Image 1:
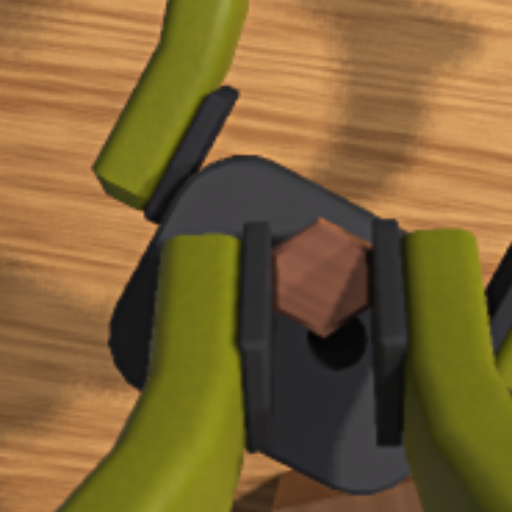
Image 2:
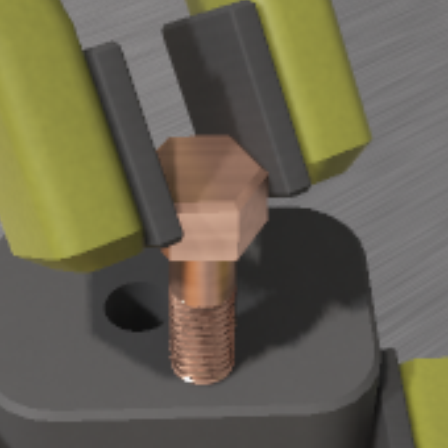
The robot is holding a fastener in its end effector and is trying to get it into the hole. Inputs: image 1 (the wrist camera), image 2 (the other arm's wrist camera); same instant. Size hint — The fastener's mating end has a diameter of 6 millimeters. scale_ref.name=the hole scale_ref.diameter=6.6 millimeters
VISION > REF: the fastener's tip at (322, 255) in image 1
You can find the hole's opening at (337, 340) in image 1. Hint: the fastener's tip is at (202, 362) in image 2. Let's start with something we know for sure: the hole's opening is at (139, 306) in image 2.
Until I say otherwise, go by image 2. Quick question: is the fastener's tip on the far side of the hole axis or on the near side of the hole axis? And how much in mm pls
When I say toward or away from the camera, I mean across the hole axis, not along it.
8 mm to the near side
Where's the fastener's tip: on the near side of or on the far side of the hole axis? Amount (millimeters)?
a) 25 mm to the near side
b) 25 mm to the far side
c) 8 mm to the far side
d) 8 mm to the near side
d
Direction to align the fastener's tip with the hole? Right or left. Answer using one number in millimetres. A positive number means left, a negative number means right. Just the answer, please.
6
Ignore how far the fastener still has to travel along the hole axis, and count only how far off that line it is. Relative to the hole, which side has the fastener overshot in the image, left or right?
Right
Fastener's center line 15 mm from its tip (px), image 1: (322, 270)
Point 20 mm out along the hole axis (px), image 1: (339, 373)
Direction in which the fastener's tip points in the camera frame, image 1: [-0.13, -0.01, 0.99]
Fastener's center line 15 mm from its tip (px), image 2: (202, 245)
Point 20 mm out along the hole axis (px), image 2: (131, 145)
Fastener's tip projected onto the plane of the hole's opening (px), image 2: (202, 363)
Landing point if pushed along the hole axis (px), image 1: (322, 255)
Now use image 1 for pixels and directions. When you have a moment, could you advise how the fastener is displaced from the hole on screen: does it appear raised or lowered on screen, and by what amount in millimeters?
Raised, 9 mm
